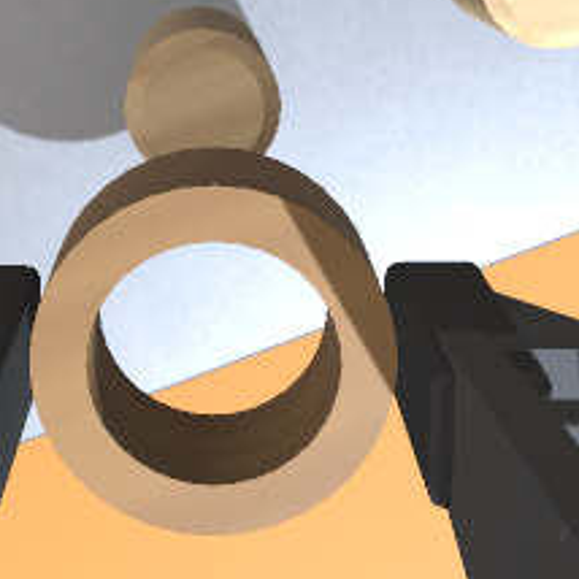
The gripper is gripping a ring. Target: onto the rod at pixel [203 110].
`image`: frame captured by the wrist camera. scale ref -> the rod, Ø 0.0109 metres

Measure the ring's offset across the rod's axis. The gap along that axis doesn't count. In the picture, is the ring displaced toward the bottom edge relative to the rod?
Yes
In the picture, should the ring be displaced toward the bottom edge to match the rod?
No
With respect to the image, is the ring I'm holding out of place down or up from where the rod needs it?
down
